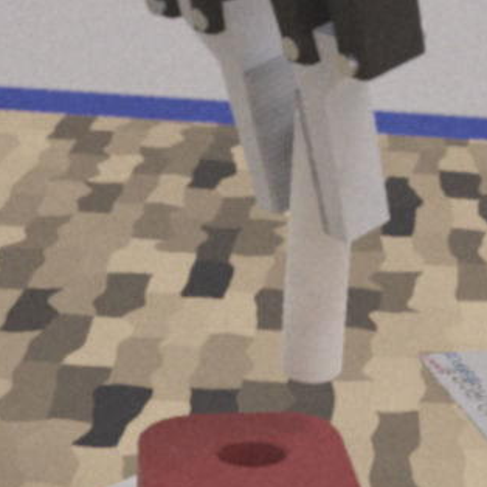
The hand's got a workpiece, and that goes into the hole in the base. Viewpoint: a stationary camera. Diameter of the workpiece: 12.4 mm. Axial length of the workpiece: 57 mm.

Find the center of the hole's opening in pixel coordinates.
[251, 451]
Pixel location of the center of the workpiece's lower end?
[310, 367]
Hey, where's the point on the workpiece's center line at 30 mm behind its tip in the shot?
[319, 238]
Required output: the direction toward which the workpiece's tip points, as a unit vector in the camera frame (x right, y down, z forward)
[-0.13, 0.91, 0.40]
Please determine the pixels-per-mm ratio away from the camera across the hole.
2.0
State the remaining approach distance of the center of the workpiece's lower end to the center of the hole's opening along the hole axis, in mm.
15.2 mm
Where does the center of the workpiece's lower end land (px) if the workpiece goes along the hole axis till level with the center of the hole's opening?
[307, 435]
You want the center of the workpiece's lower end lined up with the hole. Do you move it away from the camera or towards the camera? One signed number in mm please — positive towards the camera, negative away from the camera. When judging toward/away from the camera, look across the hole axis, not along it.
9.0
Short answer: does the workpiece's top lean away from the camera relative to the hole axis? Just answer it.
no
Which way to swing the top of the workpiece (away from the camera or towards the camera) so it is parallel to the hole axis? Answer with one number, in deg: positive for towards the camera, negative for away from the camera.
-8.8
